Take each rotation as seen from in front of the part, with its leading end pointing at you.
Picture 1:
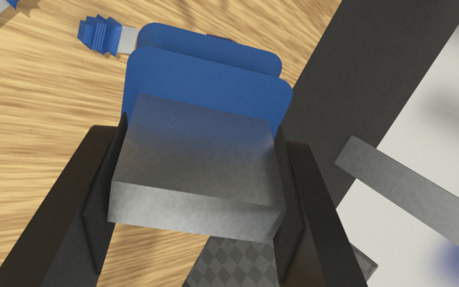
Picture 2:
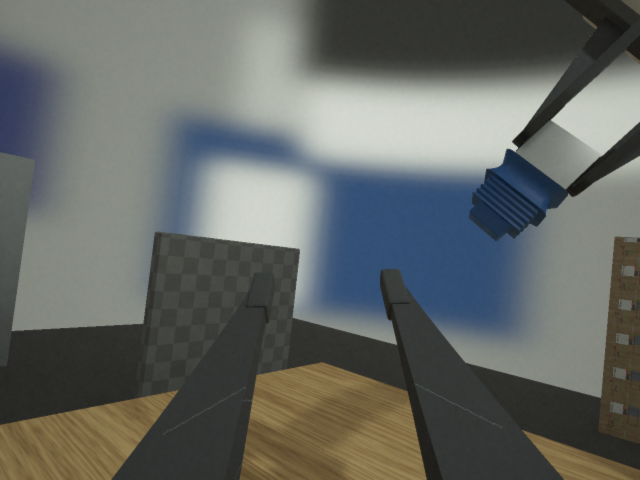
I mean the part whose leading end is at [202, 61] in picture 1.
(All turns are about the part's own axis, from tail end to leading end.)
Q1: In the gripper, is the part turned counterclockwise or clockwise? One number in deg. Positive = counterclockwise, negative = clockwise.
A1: +9.8
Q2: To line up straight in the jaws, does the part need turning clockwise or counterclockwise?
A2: clockwise
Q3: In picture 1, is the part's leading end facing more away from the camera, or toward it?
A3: away
